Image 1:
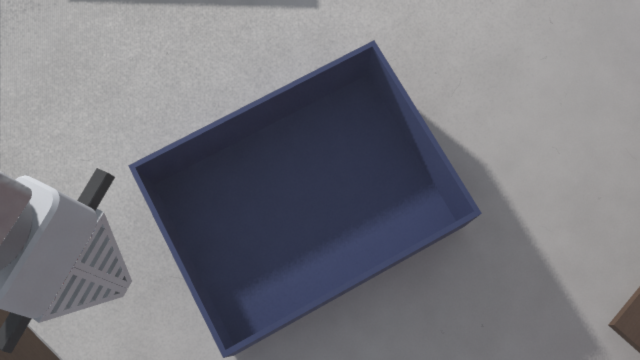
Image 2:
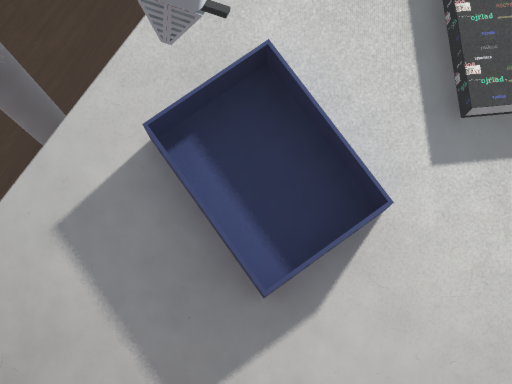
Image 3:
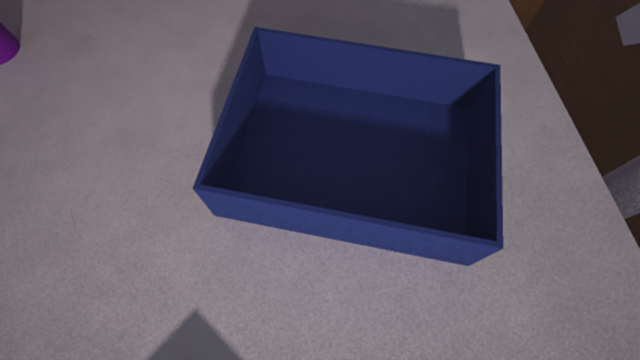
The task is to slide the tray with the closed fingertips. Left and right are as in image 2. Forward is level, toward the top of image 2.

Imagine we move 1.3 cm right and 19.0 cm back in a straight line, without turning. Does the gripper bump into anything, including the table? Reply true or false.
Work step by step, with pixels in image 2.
Path of the gripper's tip: [169, 38] to [179, 251]
Height above the table: 15.2 cm to 15.2 cm
Nothing is in the way.
Answer: false
